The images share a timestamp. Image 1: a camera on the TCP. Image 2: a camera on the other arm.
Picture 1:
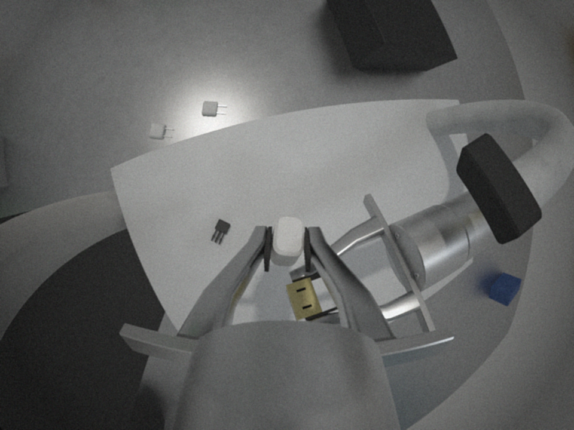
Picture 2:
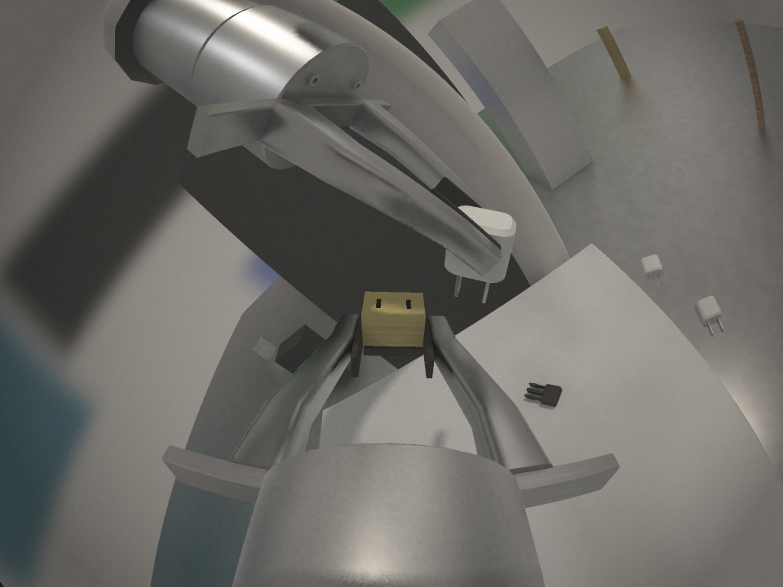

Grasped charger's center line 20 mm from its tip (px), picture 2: (477, 259)
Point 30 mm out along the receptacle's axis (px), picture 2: (395, 237)
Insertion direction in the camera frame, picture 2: [-0.02, 0.84, 0.54]
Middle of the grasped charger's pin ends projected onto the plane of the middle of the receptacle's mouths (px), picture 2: (470, 297)
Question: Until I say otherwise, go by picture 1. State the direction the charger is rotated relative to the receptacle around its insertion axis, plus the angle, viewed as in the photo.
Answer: clockwise, 21°
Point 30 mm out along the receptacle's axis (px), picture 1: (307, 290)
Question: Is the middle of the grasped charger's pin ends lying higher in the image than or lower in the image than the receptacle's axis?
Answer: Higher
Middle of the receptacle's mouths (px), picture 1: (304, 298)
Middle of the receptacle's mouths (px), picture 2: (393, 303)
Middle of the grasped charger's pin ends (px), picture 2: (470, 295)
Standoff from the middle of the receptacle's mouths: 0.8 mm
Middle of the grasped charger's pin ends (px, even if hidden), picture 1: (281, 256)
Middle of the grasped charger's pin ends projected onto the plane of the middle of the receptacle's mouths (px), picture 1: (281, 256)
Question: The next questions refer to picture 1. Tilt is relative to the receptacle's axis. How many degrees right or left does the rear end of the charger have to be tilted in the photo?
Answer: 9° left.
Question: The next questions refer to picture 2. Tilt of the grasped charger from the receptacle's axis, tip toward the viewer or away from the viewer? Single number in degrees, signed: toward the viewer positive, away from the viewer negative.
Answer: -9
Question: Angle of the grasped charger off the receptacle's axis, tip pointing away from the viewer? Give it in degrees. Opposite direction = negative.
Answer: 9
